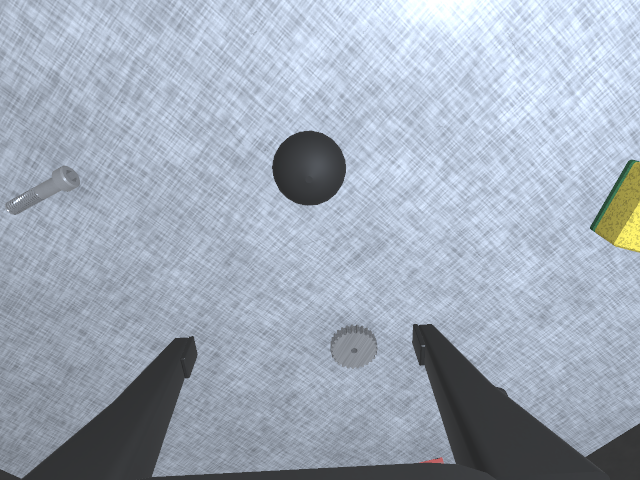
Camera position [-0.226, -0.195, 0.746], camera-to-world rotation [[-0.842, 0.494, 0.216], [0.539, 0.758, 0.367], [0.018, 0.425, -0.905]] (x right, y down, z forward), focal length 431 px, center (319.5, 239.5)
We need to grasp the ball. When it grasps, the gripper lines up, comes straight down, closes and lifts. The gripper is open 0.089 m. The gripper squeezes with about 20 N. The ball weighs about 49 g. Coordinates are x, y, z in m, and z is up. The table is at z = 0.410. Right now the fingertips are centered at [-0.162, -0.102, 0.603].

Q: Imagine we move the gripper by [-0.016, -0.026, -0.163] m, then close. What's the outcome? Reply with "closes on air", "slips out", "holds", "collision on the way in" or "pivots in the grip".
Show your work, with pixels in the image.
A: Open fingertips: [244, 165] and [367, 158]
Their height above the table: 0.031 m
Way in: clear.
The fingers overlap it by 0.023 m from their tips.
Width at the pads: 0.052 m
Once gripped, the pads press on it about 10° from head-on.
Weight: about 49 g
Center of mass: [309, 168], 0.006 m horizontally from the middle of where it's gripped
The pads can hold that.
Answer: holds
